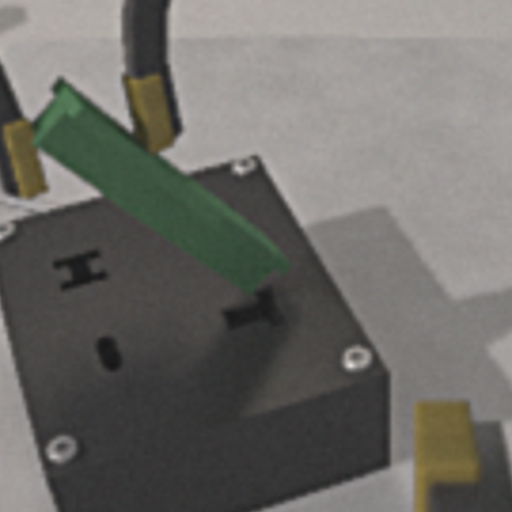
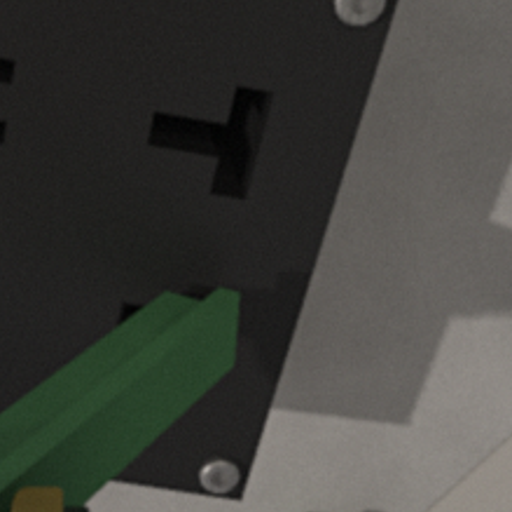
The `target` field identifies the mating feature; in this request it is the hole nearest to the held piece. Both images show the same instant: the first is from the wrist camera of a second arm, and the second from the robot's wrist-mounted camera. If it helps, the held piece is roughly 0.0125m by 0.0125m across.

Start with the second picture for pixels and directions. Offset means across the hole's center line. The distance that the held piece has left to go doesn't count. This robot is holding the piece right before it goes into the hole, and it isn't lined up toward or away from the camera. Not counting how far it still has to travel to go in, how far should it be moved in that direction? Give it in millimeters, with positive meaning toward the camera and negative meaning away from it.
-4 mm
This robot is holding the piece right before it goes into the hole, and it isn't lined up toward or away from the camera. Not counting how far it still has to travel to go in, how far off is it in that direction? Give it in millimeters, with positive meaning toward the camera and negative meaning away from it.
+4 mm
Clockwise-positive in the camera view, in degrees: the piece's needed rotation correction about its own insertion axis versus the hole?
10°
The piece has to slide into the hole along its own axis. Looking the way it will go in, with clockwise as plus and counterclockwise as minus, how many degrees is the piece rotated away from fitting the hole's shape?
-10°
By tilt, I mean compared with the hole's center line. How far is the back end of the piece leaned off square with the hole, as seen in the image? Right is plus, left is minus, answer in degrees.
-34°
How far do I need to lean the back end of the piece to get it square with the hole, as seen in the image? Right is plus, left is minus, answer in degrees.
34°
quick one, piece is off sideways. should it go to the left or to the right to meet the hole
to the left
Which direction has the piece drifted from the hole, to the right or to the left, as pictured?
It has drifted to the right.
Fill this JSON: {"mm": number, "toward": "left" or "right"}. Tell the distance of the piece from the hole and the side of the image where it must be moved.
{"mm": 7, "toward": "left"}
